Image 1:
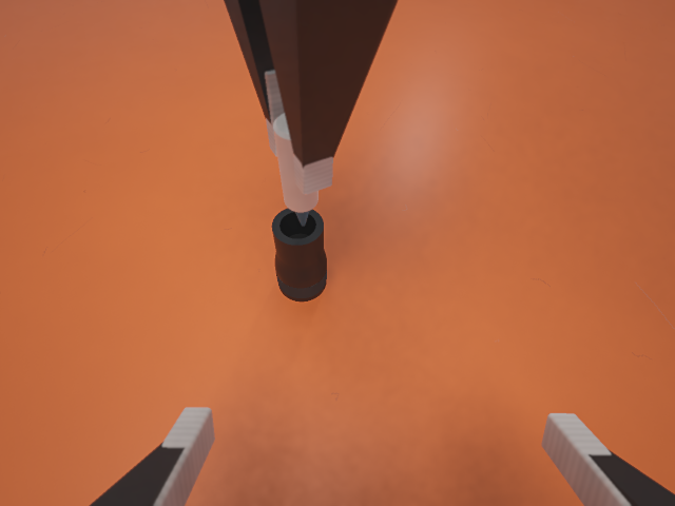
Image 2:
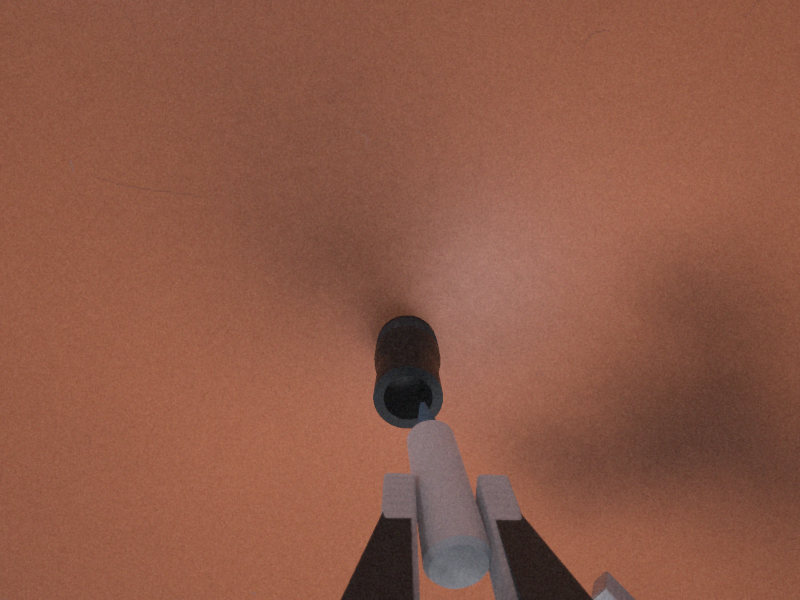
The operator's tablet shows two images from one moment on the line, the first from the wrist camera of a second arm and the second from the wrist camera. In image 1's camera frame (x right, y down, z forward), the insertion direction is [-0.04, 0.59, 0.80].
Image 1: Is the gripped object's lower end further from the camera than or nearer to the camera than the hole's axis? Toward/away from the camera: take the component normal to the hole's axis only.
nearer
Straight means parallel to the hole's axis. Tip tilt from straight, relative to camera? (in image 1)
5° away from the camera.
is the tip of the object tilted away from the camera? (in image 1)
yes
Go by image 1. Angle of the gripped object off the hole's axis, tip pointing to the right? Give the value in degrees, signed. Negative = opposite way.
1
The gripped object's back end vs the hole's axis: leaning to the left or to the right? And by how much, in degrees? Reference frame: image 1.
1° left
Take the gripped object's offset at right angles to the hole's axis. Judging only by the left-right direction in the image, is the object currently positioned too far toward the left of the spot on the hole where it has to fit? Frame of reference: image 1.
No
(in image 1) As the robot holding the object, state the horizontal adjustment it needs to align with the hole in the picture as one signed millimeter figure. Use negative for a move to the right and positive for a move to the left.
+2 mm
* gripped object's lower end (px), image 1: [303, 224]
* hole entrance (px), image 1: [297, 224]
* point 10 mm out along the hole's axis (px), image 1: [296, 209]
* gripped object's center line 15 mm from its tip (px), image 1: [301, 202]
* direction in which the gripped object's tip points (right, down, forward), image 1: [-0.04, 0.51, 0.86]
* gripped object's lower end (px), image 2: [422, 404]
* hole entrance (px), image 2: [408, 398]
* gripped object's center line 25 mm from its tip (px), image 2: [435, 461]
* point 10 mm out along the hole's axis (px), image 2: [408, 415]
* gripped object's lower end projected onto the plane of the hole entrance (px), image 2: [421, 396]
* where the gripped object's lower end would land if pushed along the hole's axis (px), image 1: [303, 231]
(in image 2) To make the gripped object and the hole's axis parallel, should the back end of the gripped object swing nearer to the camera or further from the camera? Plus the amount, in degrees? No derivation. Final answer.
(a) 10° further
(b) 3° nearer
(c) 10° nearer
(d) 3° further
b
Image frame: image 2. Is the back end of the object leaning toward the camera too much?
No
